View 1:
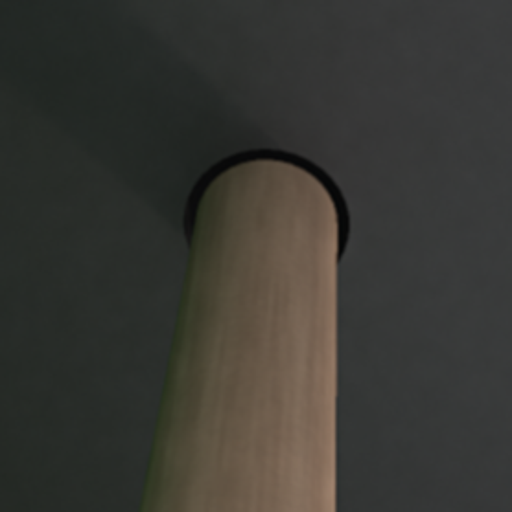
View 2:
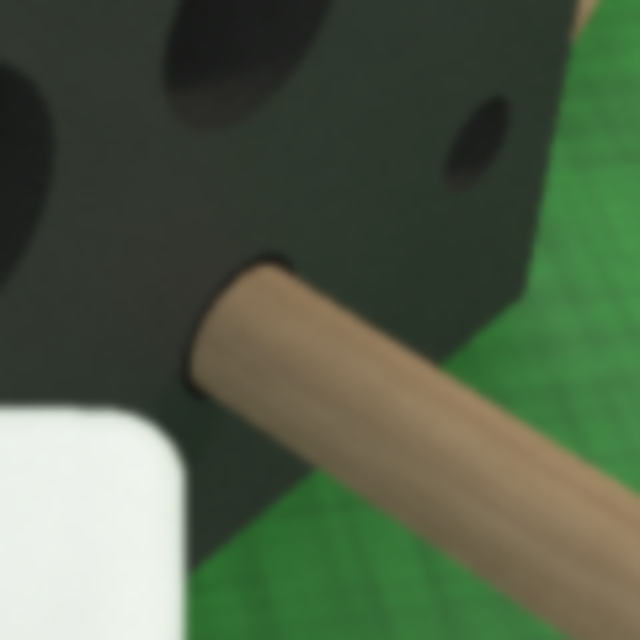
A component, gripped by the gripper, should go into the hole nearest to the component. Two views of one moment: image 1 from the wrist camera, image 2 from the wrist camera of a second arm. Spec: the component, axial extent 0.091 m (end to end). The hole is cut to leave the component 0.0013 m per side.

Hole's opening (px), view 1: (266, 224)
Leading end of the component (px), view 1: (266, 223)
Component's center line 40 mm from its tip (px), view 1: (241, 472)
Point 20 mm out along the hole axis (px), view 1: (255, 331)
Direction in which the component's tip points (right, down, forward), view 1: [0.04, -0.40, 0.91]
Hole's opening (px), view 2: (239, 326)
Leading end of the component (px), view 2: (239, 328)
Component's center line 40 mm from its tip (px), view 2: (585, 555)
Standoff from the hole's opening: 0.2 mm
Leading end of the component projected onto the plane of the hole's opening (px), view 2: (237, 327)
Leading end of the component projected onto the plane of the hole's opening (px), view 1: (266, 223)
